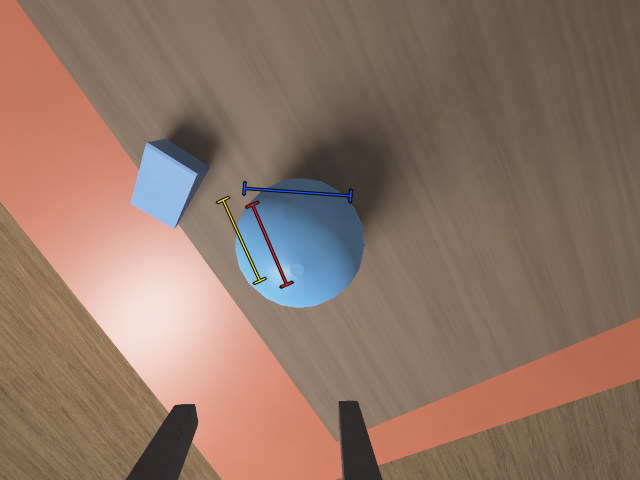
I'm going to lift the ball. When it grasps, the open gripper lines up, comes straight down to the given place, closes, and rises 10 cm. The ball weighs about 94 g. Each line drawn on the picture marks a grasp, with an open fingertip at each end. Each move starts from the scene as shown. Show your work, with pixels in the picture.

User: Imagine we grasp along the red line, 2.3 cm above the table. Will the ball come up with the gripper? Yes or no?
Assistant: Open fingertips: (252, 204) and (286, 284)
Way in: a finger hits the ball at (290, 305).
Answer: No

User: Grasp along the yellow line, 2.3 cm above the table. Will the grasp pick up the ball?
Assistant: Open fingertips: (222, 200) and (259, 280)
Way in: a finger hits the ball at (263, 293).
Answer: No
